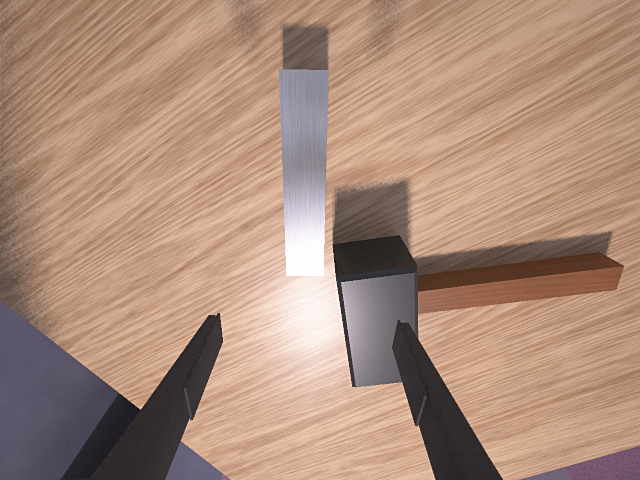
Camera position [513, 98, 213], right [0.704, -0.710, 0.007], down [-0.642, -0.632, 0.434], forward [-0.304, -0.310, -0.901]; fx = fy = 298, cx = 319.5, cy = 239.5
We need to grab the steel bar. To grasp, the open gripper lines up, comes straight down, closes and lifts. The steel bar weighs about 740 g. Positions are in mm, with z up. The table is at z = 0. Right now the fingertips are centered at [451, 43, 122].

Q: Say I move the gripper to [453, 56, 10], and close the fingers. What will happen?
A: It's held firmly, and lifts cleanly.

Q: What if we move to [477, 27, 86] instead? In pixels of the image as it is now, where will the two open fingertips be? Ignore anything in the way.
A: [301, 264] and [438, 270]

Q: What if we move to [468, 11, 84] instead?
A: [312, 291] and [441, 296]

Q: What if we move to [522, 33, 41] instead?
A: [350, 169] and [467, 175]

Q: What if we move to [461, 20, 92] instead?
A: [287, 298] and [423, 303]
